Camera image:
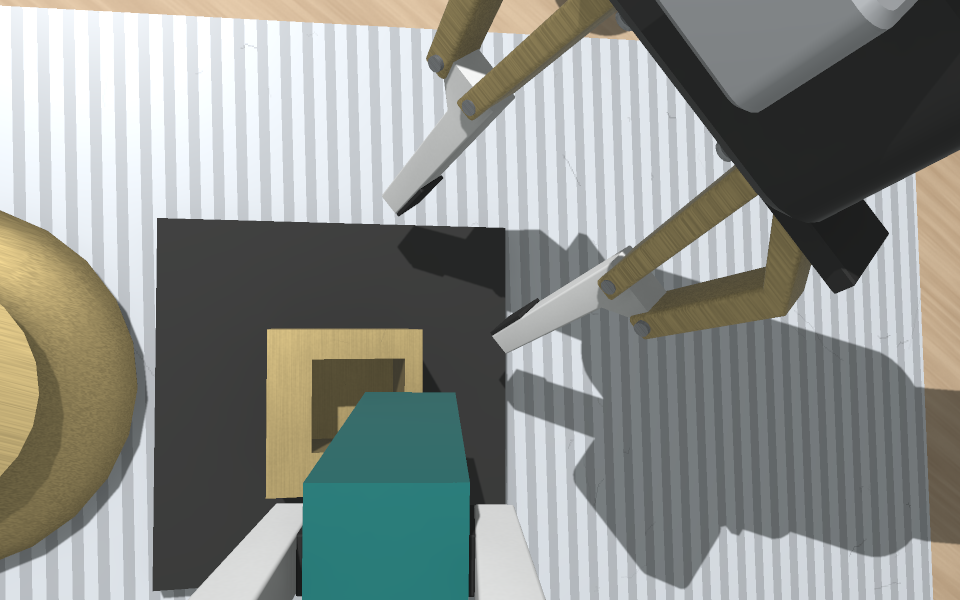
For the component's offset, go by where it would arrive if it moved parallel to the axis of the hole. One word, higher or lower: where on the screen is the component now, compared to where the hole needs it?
lower

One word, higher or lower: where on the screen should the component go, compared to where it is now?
higher

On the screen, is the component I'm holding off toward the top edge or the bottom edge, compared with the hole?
bottom

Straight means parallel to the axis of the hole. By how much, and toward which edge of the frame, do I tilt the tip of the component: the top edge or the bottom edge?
3° toward the bottom edge

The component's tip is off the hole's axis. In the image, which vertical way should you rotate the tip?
Down

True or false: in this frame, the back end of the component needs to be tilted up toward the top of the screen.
True

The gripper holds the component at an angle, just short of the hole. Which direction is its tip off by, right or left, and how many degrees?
Right, 10 degrees

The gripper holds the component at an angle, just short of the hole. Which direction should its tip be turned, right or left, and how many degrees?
Left, 10 degrees

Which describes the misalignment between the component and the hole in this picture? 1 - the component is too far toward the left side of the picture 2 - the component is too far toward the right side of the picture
2

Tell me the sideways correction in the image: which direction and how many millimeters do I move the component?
Left, 16 mm

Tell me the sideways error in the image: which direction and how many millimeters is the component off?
Right, 16 mm
